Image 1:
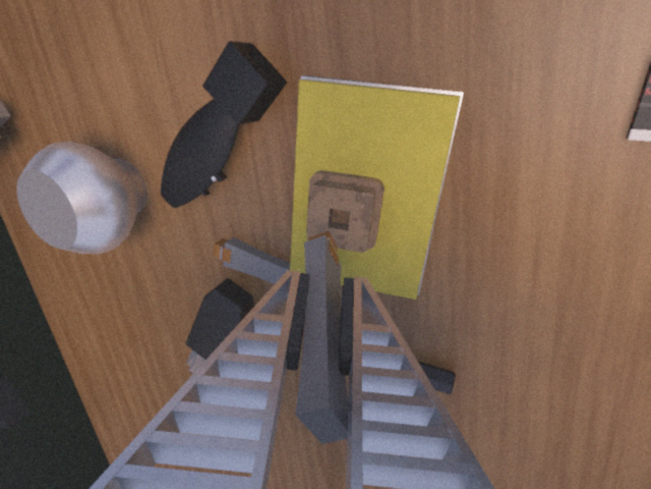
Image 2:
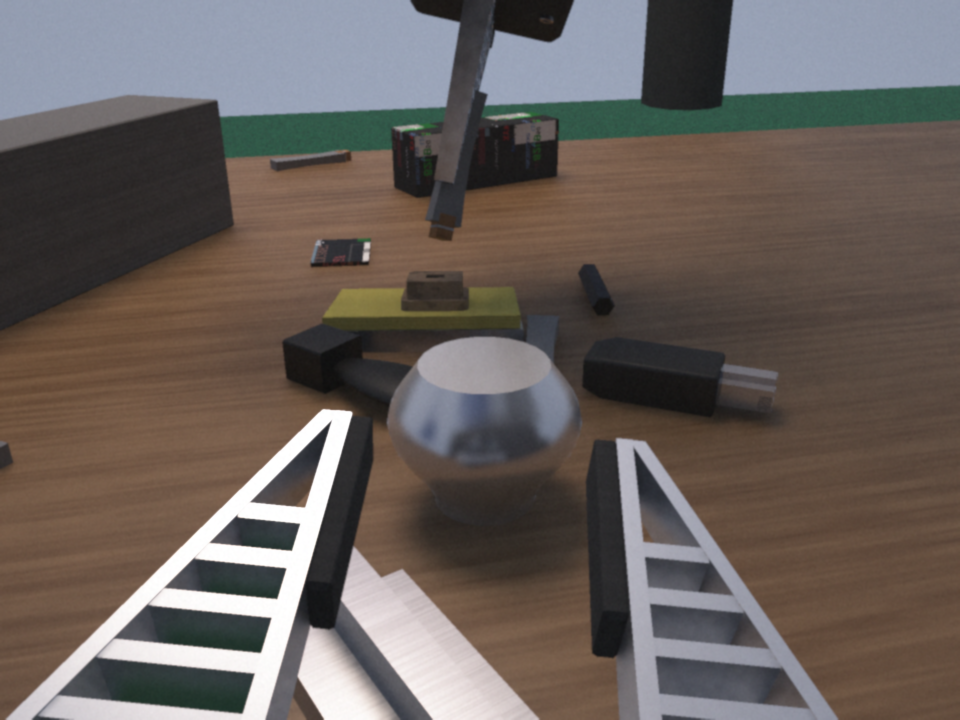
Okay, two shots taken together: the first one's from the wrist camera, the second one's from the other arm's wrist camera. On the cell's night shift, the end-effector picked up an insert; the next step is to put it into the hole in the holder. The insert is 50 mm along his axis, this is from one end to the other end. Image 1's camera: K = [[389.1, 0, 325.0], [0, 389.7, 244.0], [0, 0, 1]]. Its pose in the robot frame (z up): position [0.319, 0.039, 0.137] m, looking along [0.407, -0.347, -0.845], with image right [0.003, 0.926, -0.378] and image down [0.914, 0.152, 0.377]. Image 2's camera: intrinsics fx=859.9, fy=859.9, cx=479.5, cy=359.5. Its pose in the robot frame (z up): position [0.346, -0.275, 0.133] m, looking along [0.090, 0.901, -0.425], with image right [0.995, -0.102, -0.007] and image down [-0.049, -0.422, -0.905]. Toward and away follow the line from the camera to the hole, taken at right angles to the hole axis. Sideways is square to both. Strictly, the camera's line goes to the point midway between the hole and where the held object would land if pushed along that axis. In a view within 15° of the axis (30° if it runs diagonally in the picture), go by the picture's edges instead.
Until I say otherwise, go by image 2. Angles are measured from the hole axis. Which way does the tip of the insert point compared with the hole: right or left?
Left
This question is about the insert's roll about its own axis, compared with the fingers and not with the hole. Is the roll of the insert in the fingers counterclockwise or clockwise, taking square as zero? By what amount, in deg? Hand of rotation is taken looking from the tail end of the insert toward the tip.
counterclockwise, 27°
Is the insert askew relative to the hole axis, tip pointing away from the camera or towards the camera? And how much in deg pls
towards, 15°
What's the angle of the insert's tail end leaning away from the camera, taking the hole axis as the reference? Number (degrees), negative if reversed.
15
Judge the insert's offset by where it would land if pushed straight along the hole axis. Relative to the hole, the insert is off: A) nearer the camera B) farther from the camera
A
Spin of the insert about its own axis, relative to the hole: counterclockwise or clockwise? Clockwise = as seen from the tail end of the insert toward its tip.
counterclockwise
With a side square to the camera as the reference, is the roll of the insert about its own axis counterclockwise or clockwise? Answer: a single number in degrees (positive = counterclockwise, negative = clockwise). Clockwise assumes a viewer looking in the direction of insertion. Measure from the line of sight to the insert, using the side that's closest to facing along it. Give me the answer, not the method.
24
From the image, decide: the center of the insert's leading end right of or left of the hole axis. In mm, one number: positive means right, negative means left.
2
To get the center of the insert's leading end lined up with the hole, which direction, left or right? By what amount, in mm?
left, 2 mm
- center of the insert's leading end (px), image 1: x=322, y=242
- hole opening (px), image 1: x=338, y=219
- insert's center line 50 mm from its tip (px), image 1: x=325, y=425
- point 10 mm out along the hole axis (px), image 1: x=331, y=232
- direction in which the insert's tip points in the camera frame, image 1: [-0.01, -0.62, 0.79]
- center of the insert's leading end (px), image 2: x=439, y=239
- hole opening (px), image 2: x=435, y=276
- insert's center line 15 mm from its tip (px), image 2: x=448, y=194
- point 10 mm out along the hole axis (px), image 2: x=434, y=246
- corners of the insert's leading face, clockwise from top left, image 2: x=428, y=237, x=435, y=236, x=451, y=241, x=444, y=241
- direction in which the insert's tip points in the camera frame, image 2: [-0.20, 0.98, 0.02]
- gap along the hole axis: 13 mm
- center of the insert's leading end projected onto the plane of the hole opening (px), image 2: x=440, y=276
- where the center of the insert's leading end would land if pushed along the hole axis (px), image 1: x=333, y=224
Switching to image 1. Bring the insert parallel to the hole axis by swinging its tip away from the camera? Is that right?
yes
